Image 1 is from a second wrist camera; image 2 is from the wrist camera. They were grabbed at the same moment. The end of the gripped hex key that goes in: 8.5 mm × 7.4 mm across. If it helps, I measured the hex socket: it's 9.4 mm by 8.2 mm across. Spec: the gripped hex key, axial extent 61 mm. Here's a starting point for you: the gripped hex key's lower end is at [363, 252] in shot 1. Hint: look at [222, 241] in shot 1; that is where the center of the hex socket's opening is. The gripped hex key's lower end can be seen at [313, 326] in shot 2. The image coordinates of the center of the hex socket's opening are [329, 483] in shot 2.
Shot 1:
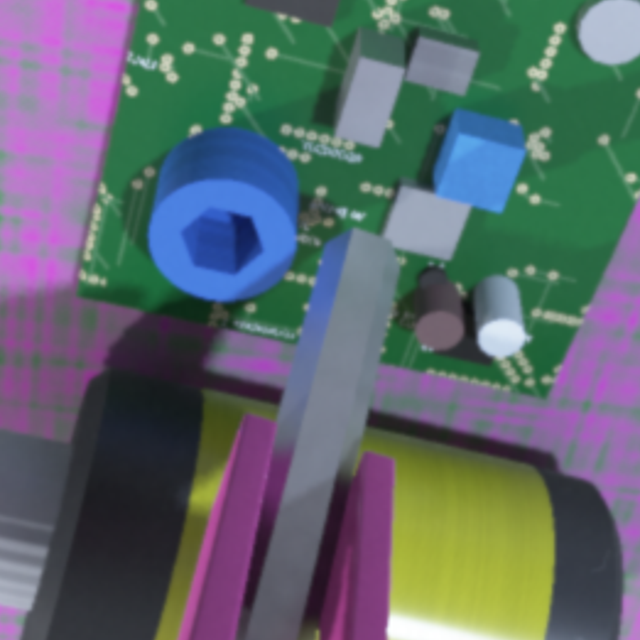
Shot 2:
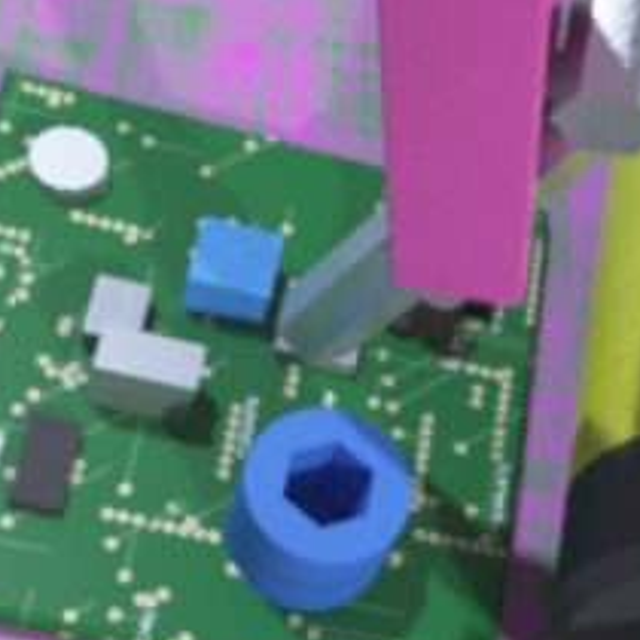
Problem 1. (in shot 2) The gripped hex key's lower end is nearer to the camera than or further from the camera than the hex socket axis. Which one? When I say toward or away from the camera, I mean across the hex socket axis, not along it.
Further
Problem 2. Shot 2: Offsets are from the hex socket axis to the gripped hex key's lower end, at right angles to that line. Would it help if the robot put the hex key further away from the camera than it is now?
No
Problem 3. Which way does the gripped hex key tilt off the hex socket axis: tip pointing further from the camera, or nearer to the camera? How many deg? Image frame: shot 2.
5 deg further
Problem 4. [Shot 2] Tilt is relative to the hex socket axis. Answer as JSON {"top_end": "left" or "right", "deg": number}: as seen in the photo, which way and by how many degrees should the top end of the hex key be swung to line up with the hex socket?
{"top_end": "left", "deg": 15}
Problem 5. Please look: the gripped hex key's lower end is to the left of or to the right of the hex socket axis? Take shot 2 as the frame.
Left
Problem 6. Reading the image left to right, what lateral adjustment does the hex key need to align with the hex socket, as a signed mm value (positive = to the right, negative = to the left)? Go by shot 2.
+7.2 mm
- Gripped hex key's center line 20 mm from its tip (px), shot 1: [328, 393]
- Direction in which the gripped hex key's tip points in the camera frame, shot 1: [0.14, -0.72, 0.68]
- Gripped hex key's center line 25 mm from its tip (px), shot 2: [426, 233]
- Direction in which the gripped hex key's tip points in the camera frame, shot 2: [-0.52, 0.36, 0.77]
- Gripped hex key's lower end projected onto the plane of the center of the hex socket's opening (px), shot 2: [307, 340]
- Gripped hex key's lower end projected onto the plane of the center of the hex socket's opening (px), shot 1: [363, 238]
